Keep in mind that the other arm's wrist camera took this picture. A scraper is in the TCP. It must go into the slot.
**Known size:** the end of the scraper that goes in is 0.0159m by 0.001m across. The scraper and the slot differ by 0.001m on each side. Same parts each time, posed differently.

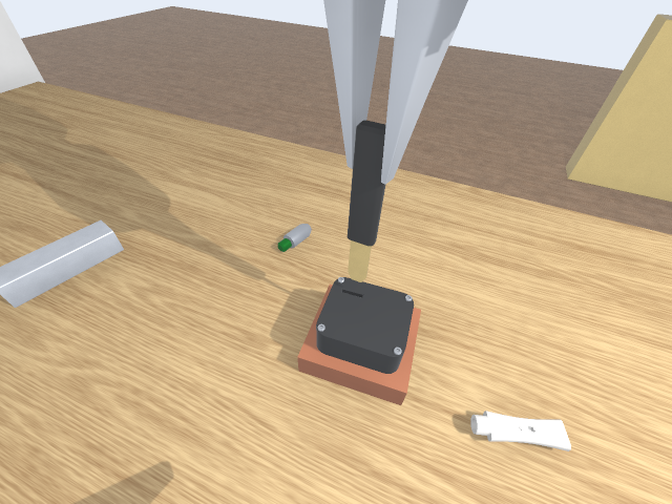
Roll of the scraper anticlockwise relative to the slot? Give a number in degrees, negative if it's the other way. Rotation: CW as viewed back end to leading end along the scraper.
-7

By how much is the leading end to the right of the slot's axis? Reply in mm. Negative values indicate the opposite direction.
2.2

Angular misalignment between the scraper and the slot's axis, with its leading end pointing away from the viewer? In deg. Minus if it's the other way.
0

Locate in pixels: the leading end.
(356, 280)

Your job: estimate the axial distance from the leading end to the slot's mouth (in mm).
17.4

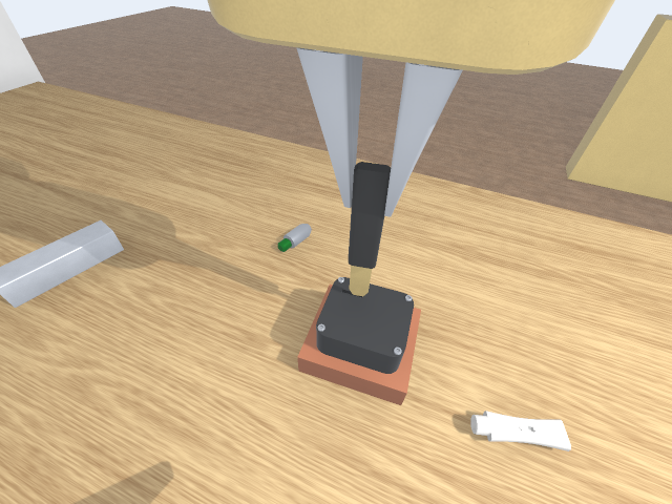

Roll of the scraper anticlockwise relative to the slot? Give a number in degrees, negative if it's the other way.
6

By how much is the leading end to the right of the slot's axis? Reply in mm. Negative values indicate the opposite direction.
5.2

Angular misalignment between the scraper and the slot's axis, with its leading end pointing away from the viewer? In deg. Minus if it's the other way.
6

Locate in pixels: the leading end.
(358, 295)

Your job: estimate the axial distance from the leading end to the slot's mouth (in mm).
2.7

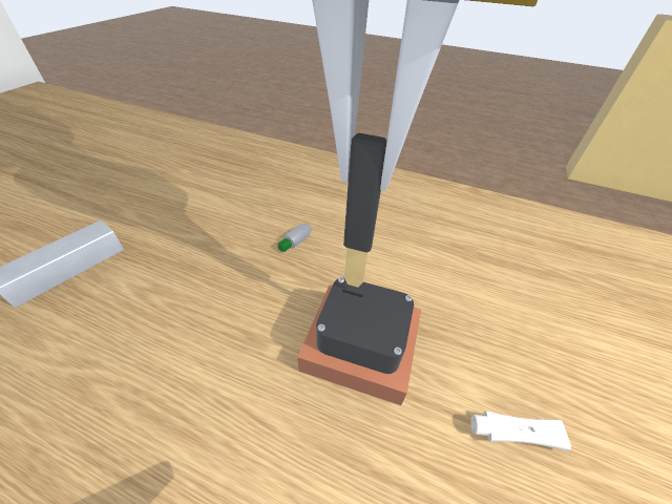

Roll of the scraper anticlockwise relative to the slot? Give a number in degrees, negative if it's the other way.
0

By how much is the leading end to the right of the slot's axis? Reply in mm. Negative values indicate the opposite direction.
0.0

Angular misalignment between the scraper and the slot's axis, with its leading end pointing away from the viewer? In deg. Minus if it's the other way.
0

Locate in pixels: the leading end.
(353, 285)

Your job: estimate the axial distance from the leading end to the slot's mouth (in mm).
9.8

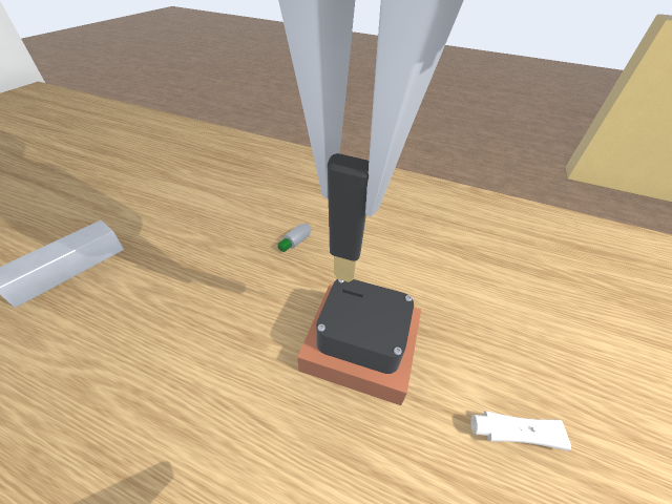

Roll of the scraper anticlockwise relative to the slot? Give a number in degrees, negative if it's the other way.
1

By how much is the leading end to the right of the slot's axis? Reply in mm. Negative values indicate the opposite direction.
-8.2

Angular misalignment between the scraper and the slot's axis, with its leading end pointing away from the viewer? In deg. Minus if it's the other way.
16

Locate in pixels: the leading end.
(343, 280)

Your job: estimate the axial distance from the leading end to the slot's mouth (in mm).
22.5

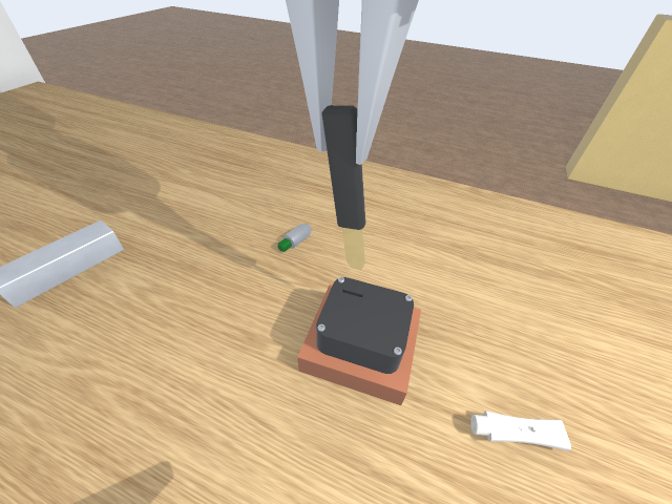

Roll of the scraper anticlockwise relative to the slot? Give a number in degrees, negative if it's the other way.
-3

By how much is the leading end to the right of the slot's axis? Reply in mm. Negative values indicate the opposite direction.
1.1

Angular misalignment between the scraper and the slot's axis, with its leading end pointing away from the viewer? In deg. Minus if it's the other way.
-2

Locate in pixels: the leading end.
(356, 268)

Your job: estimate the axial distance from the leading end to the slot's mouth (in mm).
21.4

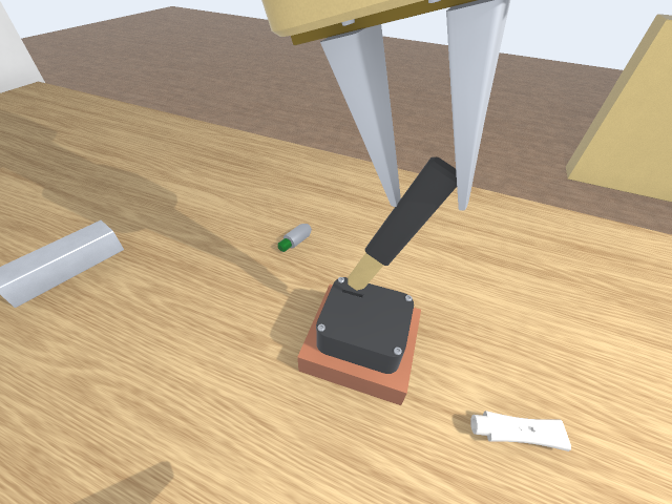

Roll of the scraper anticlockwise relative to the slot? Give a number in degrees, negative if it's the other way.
-9

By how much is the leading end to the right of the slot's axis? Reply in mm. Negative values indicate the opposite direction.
-0.4

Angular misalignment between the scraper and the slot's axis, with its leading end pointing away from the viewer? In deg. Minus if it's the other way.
4

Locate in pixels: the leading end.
(352, 287)

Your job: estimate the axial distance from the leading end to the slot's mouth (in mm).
11.6

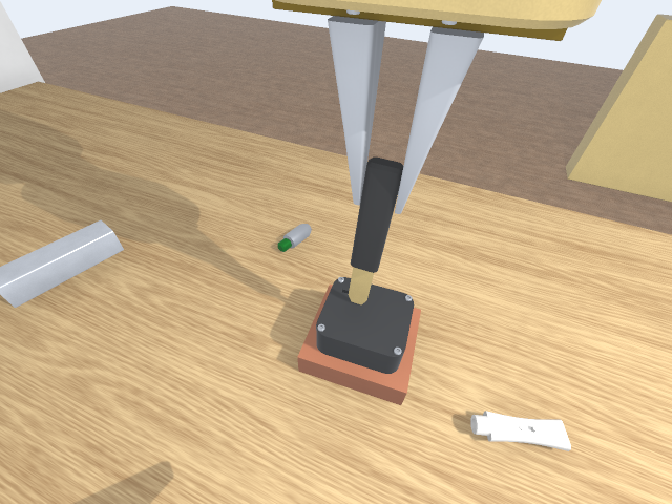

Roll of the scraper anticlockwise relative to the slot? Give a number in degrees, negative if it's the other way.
0

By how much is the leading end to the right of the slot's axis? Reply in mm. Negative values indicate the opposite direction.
4.7

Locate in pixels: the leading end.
(356, 303)

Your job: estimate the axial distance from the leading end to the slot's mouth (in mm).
2.0
